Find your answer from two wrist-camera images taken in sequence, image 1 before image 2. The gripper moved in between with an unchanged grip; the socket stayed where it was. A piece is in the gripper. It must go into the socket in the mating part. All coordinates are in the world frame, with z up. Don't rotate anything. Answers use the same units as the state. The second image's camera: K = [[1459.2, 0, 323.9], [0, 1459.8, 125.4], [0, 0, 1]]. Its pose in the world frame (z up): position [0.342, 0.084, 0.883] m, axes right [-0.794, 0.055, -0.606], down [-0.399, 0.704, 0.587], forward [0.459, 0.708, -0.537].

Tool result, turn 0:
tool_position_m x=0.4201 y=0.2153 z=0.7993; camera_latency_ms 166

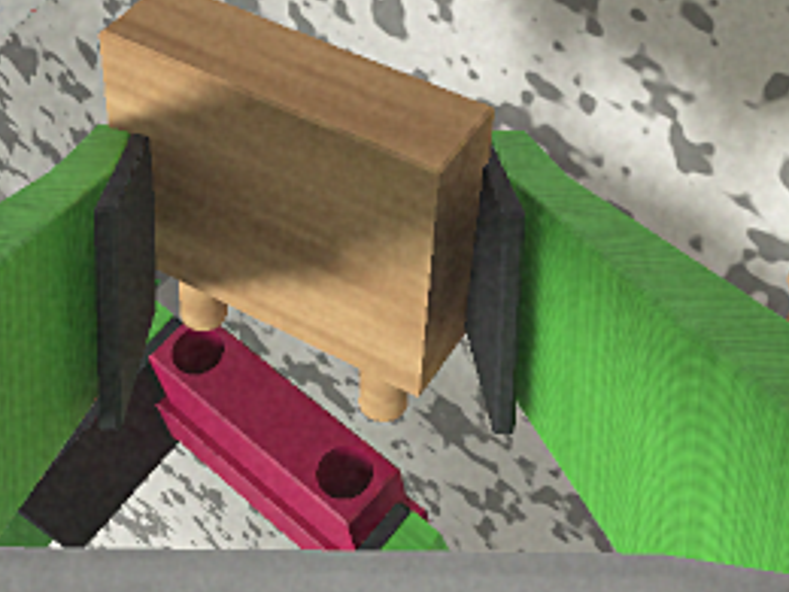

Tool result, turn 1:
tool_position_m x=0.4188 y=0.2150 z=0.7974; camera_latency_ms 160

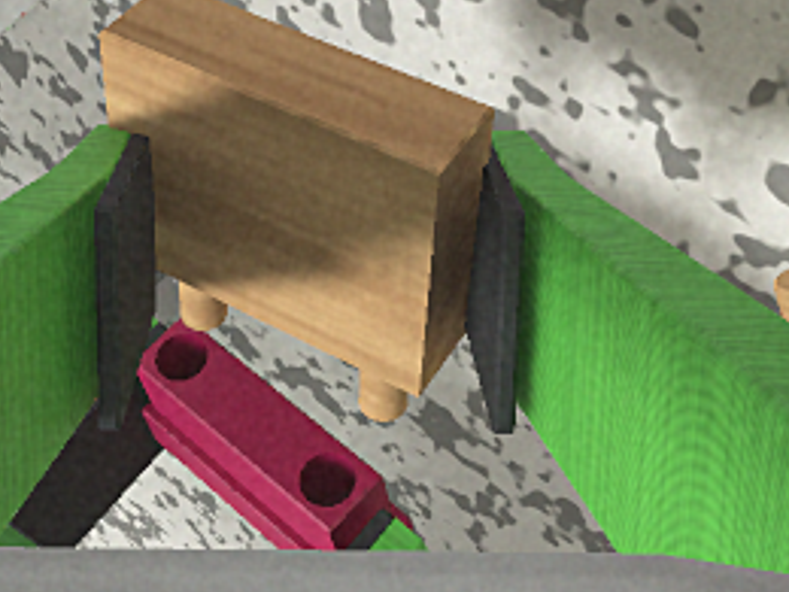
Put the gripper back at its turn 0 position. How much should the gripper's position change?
x=0.0013 y=0.0003 z=0.0019
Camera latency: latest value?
160 ms
